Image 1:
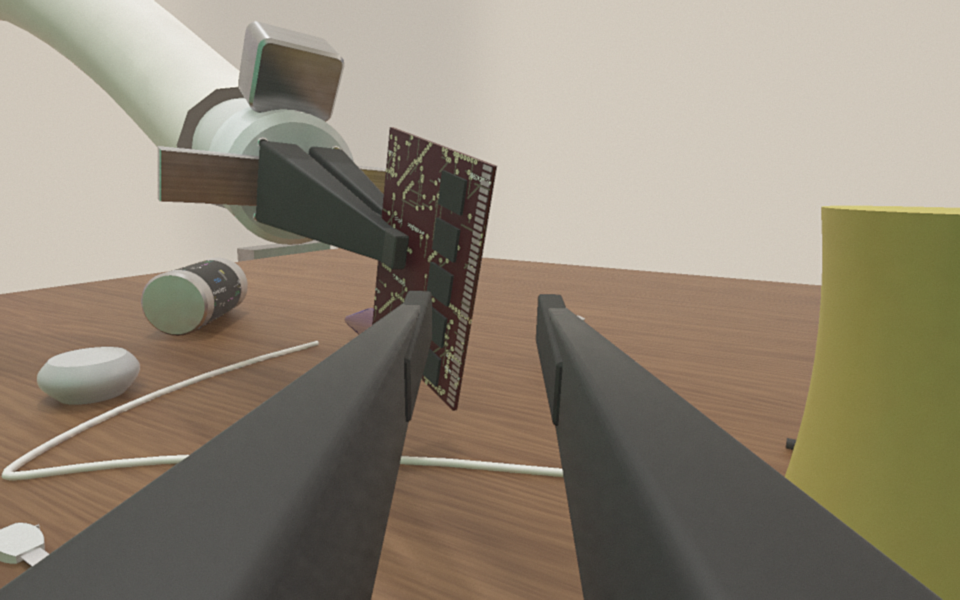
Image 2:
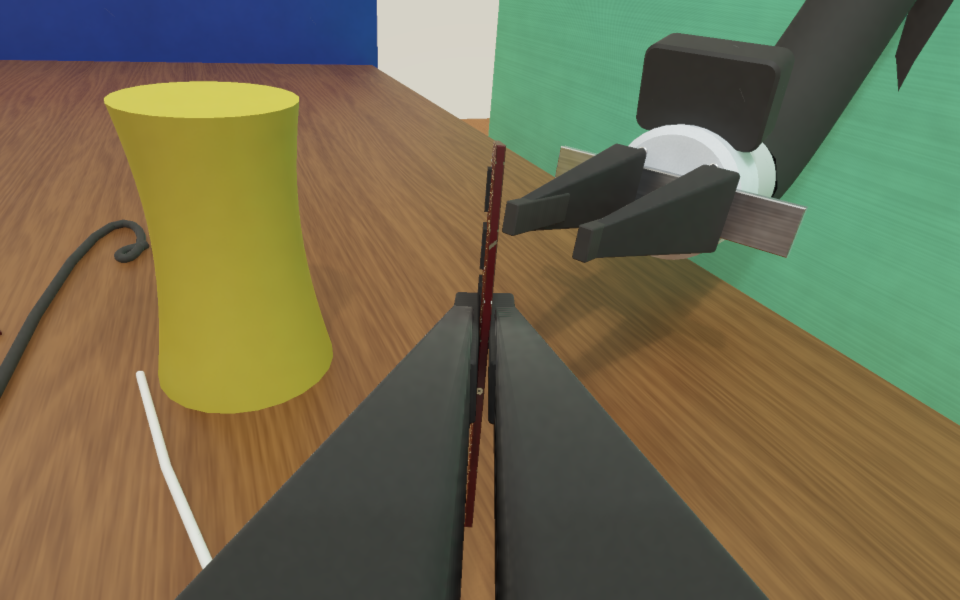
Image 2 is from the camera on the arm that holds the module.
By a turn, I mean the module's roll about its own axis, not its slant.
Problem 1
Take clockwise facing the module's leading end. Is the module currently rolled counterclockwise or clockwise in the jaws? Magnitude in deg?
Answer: 3° counterclockwise

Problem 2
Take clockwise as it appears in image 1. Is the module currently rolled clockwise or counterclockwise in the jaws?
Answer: Counterclockwise

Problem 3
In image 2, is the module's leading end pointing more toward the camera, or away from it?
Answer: Away

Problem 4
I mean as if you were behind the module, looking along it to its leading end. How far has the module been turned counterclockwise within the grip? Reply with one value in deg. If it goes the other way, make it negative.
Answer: -3
